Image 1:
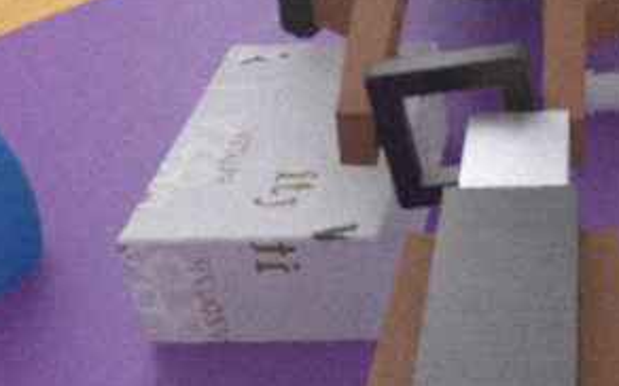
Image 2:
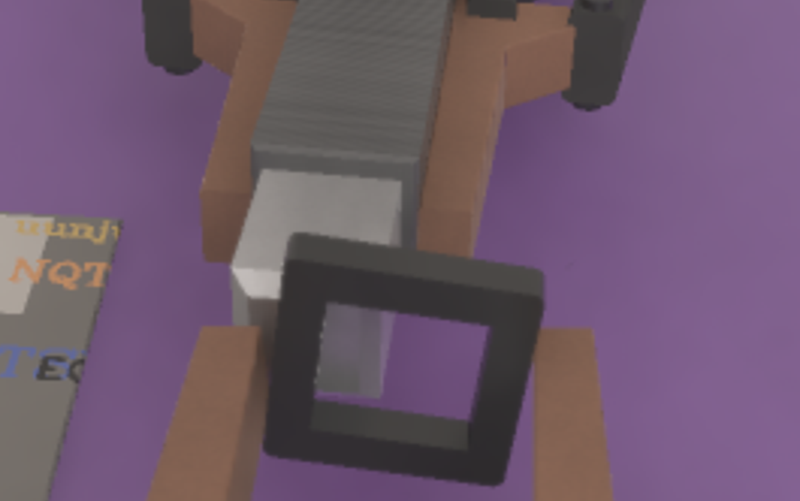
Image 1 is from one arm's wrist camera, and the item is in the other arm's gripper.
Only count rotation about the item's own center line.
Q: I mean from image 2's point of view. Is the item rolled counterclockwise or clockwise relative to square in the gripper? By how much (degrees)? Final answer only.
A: Clockwise, 10°
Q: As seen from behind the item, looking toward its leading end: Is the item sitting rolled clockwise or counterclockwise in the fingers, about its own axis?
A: Clockwise
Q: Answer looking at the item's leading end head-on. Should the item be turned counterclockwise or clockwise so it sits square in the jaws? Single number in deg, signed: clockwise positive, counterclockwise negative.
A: 10
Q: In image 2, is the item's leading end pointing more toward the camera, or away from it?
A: Away
